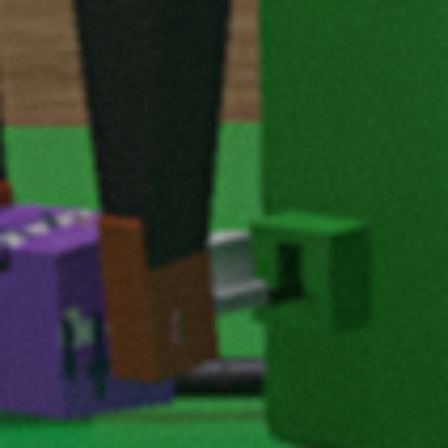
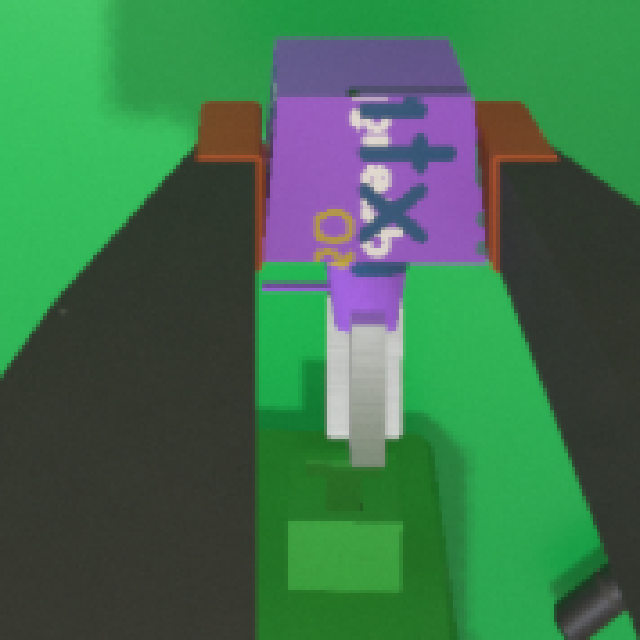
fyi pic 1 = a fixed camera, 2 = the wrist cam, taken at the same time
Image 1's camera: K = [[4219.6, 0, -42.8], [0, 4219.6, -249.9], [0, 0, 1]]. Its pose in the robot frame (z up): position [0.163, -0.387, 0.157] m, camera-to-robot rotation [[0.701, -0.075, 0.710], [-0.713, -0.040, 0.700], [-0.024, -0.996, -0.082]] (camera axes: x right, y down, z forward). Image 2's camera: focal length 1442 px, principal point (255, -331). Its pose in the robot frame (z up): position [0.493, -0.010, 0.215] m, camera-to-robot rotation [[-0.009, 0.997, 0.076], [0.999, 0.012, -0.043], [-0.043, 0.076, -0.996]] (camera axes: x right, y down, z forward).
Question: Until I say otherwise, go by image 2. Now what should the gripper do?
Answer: Turn the held part 2° clockwise, as seen from its back end. Move the held part 2.8 mm left and 2.5 mm to the far side. Then slide it straight in.
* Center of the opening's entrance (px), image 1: (290, 278)
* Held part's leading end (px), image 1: (242, 266)
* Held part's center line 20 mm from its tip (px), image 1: (148, 289)
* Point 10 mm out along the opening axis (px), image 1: (245, 289)
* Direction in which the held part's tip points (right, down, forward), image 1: [0.70, -0.07, 0.71]
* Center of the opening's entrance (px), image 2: (343, 485)
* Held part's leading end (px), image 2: (365, 445)
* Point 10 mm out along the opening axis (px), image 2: (343, 413)
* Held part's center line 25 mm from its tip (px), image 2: (366, 259)
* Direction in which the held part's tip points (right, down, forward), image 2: [0.00, 1.00, 0.08]
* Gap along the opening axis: 7.3 mm
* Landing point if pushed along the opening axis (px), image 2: (365, 498)
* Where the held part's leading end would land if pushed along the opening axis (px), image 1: (275, 257)
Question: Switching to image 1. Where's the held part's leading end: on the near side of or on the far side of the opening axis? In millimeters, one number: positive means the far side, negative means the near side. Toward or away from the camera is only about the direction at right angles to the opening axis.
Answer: 1.8
